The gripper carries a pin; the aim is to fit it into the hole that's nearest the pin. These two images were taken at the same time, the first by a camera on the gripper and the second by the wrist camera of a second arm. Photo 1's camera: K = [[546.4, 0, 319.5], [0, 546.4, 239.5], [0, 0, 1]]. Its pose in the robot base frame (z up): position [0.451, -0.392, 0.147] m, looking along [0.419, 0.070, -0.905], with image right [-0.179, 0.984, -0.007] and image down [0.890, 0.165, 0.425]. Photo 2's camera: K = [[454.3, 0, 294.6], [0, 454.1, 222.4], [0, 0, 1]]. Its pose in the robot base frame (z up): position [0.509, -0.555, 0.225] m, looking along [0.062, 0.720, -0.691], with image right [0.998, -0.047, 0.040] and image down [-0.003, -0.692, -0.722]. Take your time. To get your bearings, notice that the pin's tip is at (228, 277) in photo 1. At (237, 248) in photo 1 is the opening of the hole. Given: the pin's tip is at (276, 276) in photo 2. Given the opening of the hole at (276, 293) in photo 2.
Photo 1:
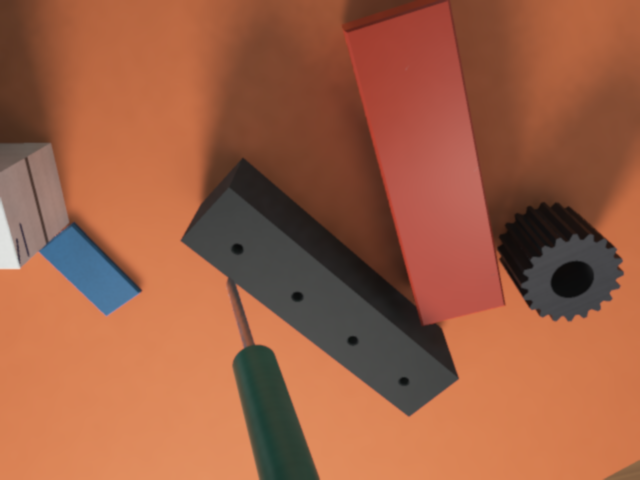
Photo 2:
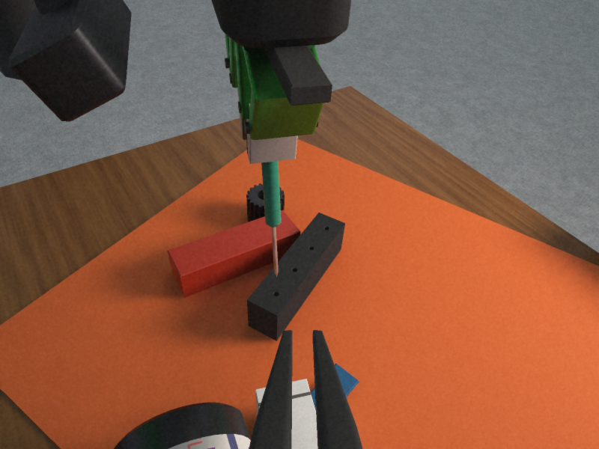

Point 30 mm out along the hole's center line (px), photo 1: (215, 314)
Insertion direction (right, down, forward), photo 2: [-0.04, 0.72, 0.69]
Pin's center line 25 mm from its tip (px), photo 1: (247, 339)
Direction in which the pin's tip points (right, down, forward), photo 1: [-0.28, -0.40, 0.87]
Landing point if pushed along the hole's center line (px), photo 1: (237, 249)
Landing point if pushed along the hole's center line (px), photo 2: (276, 293)
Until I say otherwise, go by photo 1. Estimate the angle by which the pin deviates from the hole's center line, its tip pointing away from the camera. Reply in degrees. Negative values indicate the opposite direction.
6
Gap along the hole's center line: 14.6 mm
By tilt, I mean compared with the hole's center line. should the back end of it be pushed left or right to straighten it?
left
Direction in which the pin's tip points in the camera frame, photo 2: [0.03, 0.89, 0.46]
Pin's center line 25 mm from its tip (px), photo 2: (274, 235)
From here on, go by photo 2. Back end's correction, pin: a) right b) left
a
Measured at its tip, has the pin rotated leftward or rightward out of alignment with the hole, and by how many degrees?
Rightward, 4°
